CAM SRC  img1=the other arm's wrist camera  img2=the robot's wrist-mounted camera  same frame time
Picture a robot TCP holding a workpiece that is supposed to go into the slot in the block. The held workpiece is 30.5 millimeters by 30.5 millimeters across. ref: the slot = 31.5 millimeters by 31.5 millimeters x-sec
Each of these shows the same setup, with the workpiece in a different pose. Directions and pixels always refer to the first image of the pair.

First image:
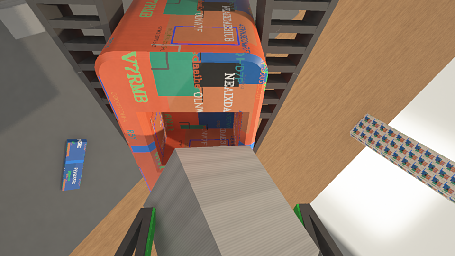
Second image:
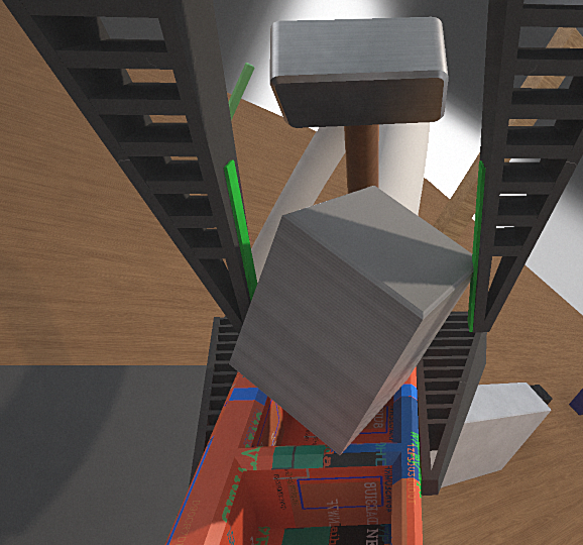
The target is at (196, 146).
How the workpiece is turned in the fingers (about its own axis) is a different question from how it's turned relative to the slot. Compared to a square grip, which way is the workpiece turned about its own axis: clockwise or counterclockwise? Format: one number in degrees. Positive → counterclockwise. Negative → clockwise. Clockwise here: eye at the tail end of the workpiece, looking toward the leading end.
-30.3
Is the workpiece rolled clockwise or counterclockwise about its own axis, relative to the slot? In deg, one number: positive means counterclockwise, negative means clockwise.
-29.4
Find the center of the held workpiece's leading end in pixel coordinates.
(196, 172)
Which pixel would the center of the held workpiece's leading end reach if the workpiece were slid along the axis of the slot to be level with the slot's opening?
(197, 153)

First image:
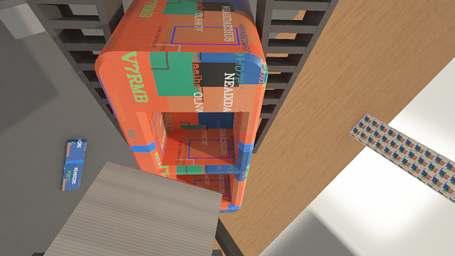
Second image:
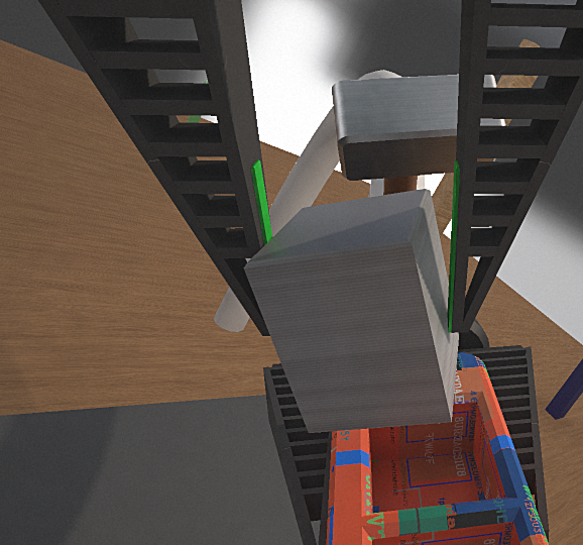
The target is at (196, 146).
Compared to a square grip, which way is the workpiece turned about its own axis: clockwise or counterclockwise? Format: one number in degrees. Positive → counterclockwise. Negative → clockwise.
-8.9
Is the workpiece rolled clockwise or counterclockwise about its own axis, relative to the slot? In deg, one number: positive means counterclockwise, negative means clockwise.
-13.3
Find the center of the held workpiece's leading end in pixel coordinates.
(162, 202)
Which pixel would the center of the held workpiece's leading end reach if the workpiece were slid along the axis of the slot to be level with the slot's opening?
(171, 146)

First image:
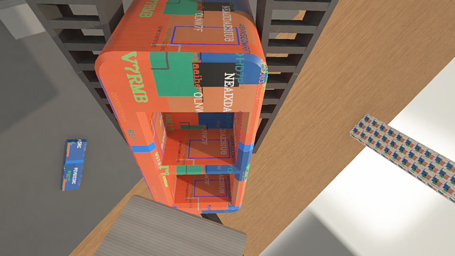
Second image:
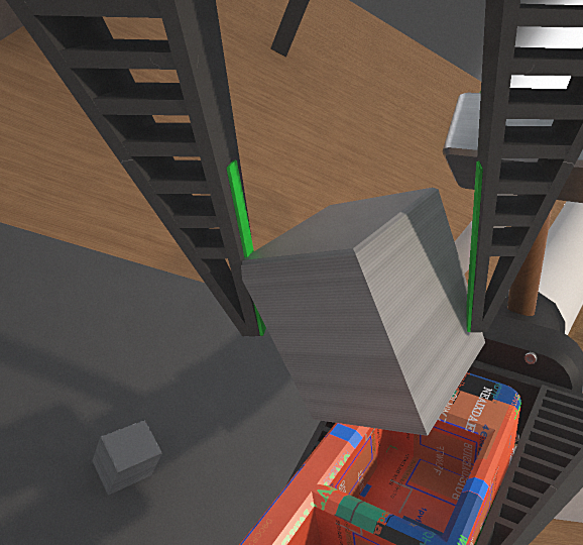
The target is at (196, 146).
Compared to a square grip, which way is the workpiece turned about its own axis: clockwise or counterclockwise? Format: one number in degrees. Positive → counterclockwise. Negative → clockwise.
-31.2
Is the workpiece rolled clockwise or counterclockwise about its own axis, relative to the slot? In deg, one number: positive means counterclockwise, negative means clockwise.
-2.2
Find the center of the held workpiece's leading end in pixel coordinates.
(191, 231)
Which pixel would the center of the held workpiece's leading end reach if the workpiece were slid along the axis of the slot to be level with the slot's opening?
(196, 151)

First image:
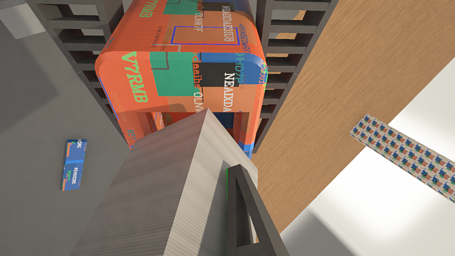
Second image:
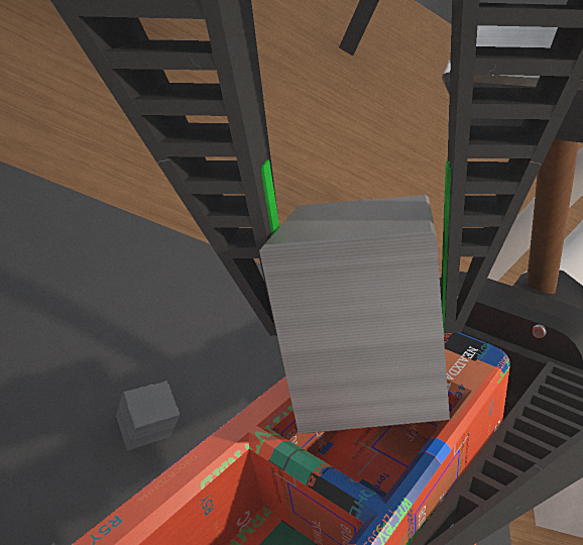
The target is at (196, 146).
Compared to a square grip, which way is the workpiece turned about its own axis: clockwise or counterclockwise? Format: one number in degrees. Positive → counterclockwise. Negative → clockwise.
-0.4
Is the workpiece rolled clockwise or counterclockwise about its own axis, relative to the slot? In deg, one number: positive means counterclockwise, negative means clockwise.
34.8
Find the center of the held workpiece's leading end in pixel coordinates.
(198, 153)
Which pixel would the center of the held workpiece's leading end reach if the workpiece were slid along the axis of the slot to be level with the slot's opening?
(199, 141)

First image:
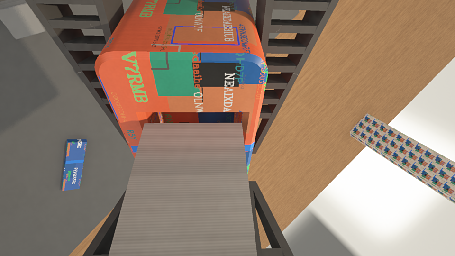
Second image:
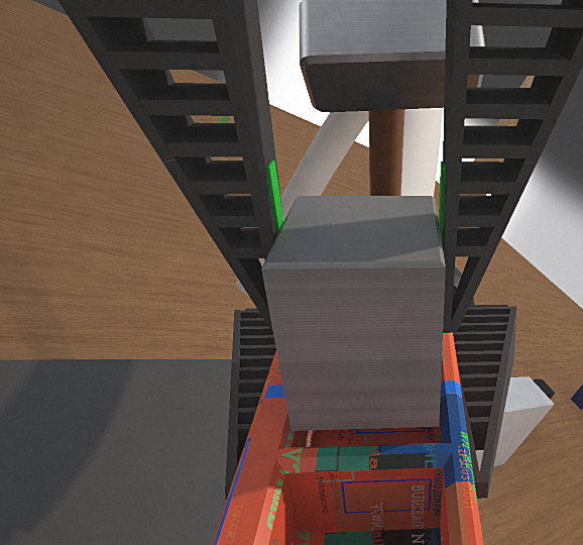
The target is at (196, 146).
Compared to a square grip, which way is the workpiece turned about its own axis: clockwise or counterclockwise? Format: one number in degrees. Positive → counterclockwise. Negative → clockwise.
0.0
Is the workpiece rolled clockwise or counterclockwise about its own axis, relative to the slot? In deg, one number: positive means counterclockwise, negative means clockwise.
0.0
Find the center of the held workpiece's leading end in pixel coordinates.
(196, 150)
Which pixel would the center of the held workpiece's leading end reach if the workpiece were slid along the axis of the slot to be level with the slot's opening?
(196, 146)

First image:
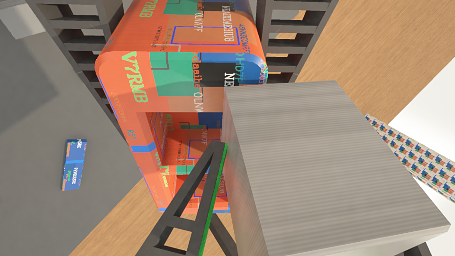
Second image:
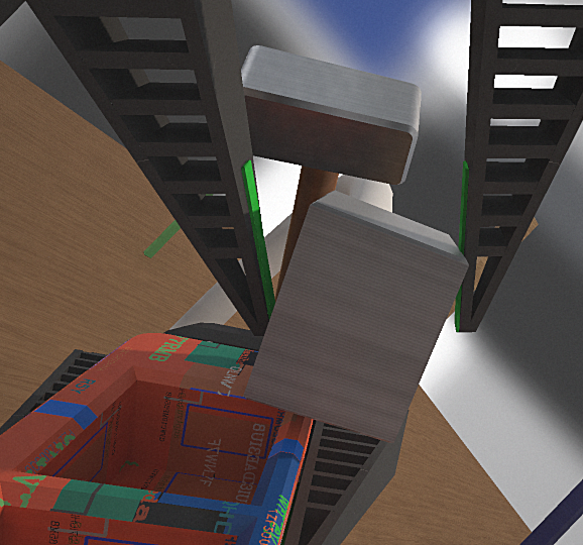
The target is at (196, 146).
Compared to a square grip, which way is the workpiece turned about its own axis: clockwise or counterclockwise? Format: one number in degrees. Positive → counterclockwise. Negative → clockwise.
1.4
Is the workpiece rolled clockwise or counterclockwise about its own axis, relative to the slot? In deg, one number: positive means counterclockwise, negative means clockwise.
-1.0
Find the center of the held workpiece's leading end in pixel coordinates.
(269, 121)
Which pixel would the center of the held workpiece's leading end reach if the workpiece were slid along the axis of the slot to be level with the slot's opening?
(267, 113)
